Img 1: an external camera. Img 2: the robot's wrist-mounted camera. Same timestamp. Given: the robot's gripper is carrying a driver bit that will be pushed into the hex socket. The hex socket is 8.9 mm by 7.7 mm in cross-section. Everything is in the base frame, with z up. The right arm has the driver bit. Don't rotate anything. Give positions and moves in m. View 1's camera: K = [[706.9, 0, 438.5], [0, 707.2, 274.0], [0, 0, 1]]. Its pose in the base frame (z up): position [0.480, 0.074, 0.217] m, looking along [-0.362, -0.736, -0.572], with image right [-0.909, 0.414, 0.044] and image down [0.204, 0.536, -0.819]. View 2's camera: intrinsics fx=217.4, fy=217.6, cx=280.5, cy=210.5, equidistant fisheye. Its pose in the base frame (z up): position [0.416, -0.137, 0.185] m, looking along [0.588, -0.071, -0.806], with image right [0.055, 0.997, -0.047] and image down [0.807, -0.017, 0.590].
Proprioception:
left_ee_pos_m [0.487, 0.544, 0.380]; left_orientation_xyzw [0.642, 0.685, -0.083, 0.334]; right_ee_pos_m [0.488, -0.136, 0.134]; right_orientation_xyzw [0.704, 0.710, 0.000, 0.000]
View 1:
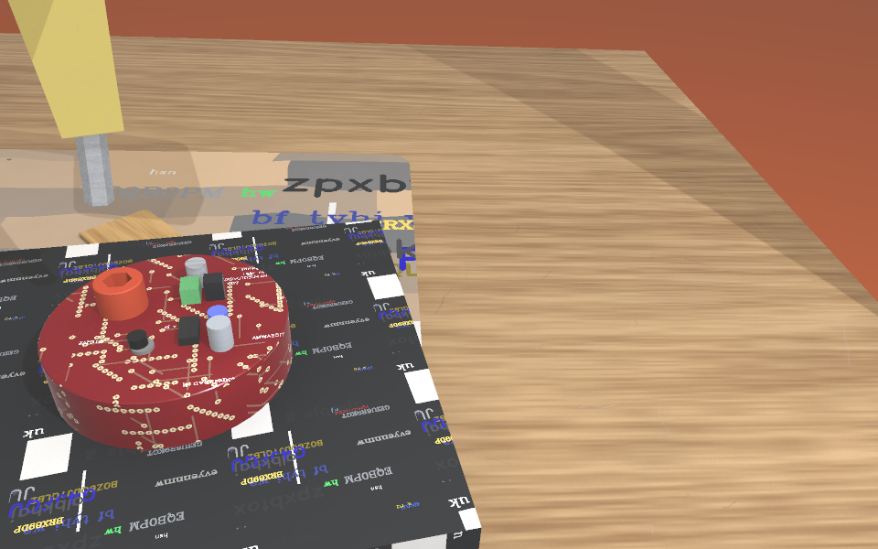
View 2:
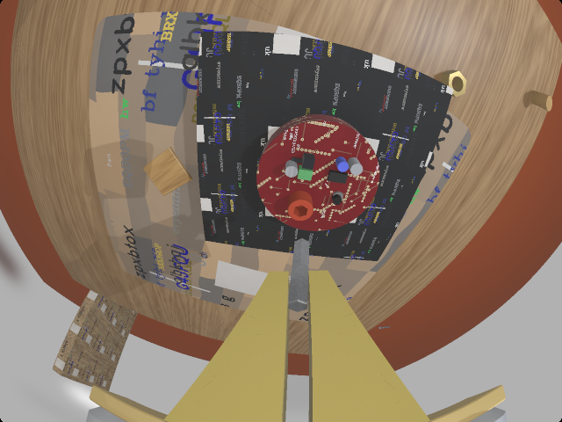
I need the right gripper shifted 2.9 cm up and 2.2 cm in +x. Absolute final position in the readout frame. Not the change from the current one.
[0.510, -0.136, 0.163]
